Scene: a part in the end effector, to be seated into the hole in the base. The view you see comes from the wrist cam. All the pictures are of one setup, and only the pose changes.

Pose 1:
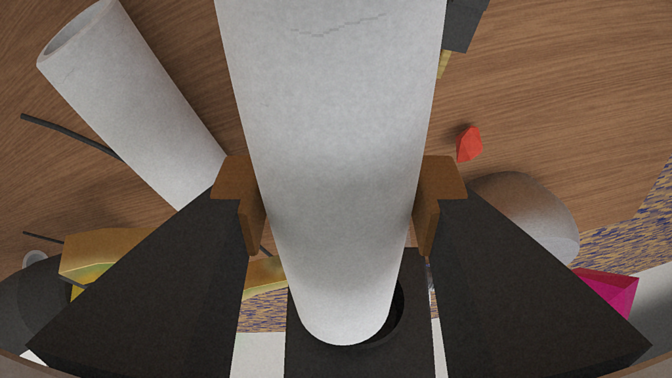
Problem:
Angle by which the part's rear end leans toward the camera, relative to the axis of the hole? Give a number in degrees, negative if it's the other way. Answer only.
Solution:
-8
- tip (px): (343, 301)
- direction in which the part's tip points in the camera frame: [0.03, 0.67, 0.74]

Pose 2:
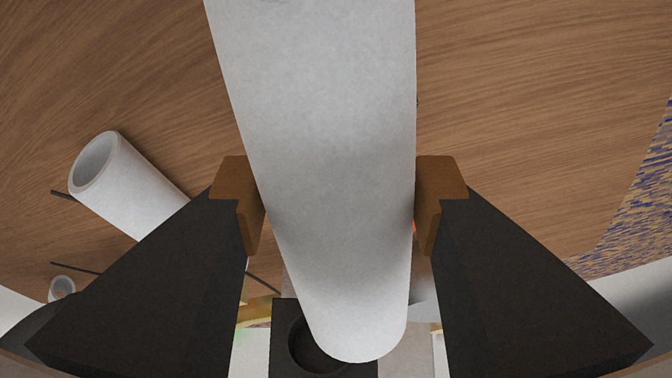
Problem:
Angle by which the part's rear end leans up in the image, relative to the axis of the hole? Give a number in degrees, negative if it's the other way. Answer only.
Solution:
16
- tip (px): (358, 318)
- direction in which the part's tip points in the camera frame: [0.11, 0.76, 0.65]

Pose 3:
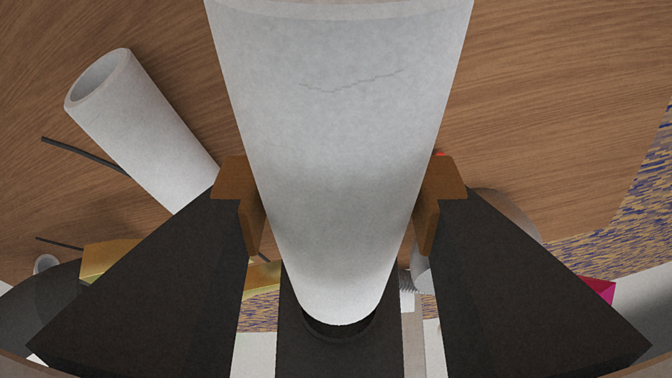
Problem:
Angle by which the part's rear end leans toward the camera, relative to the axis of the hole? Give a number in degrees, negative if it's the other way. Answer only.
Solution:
0
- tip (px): (338, 281)
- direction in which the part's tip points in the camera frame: [0.00, 0.56, 0.83]

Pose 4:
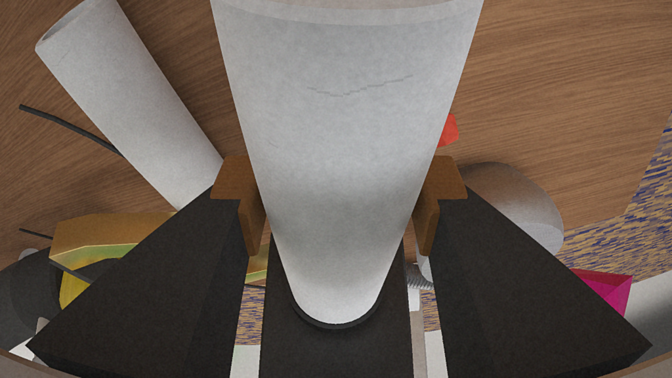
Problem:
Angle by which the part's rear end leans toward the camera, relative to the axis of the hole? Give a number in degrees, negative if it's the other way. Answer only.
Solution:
3
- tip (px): (335, 280)
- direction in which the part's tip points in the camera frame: [-0.02, 0.56, 0.83]

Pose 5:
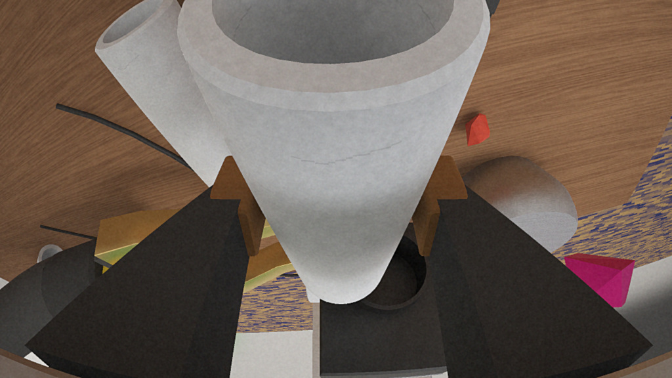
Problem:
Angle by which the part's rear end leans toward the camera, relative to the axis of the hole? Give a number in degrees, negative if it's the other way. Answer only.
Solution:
8
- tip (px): (341, 260)
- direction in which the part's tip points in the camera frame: [0.01, 0.44, 0.90]

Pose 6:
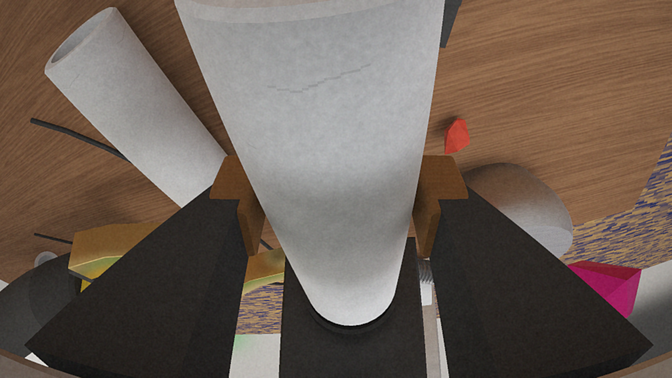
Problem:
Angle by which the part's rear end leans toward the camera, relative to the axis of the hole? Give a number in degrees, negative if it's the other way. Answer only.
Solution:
0
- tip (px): (350, 281)
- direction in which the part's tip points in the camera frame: [0.07, 0.57, 0.82]

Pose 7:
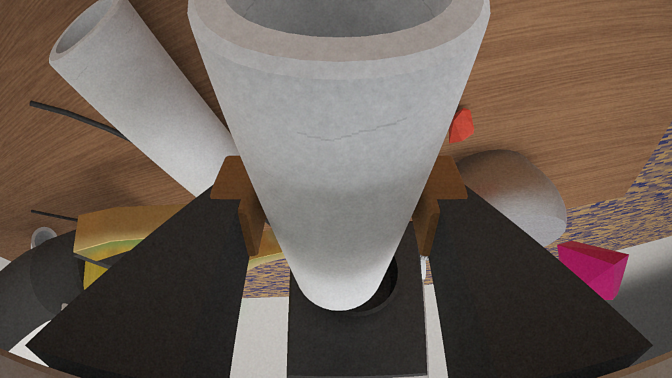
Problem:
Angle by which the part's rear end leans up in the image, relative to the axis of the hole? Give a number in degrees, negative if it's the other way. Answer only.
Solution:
0
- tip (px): (338, 267)
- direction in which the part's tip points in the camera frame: [0.00, 0.48, 0.88]

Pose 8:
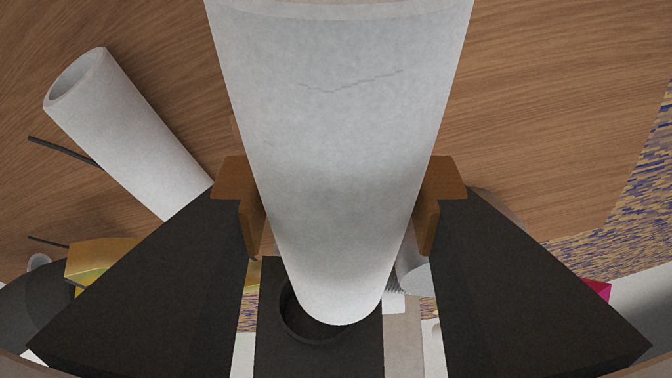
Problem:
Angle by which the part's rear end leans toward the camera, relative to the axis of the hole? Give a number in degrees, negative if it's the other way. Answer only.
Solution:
0
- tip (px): (338, 281)
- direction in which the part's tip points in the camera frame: [0.00, 0.56, 0.83]
